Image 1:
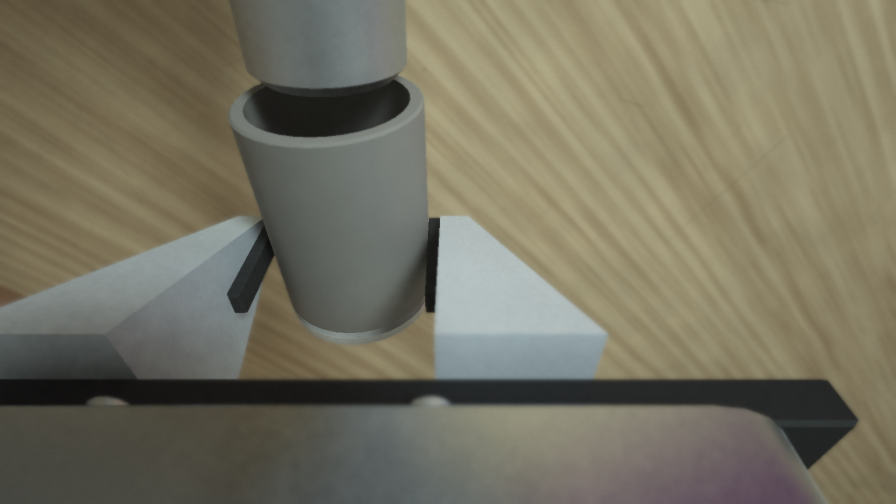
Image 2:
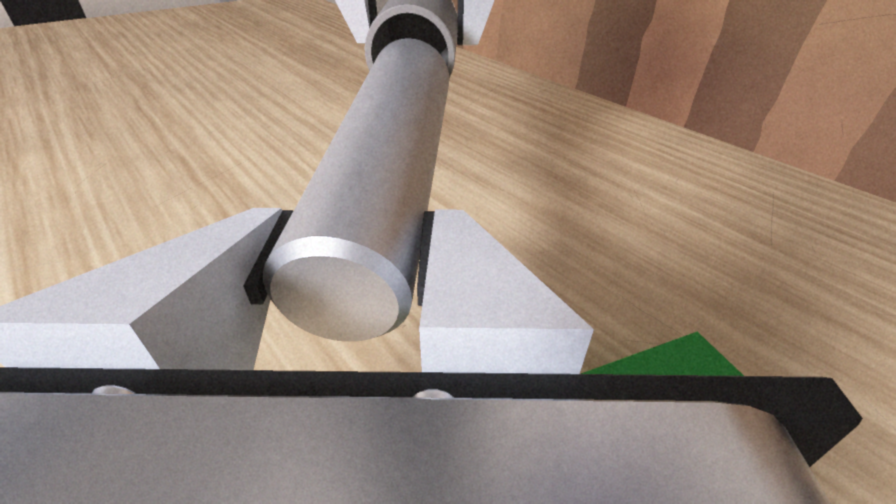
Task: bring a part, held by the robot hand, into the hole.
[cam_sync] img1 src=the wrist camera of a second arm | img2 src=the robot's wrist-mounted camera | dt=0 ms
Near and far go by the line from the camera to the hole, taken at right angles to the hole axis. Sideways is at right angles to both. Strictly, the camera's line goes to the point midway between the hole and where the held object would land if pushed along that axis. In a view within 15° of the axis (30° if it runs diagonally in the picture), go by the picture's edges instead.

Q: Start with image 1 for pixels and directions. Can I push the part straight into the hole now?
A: Not yet. Move the part 1 mm left and 6 mm towards the camera. Then slide it straight in.
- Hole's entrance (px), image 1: (328, 99)
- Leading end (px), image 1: (330, 73)
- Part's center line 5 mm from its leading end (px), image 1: (326, 41)
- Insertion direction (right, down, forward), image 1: [0.00, 0.75, 0.66]
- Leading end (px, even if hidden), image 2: (412, 76)
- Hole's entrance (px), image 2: (409, 55)
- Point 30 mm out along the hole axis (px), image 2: (398, 88)
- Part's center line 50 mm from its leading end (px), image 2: (386, 150)
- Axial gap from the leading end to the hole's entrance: 2 mm
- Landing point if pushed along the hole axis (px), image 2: (412, 75)
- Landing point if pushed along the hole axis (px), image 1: (332, 84)
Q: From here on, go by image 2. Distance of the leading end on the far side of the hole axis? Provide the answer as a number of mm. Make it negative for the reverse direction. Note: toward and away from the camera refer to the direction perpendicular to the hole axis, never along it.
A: +6
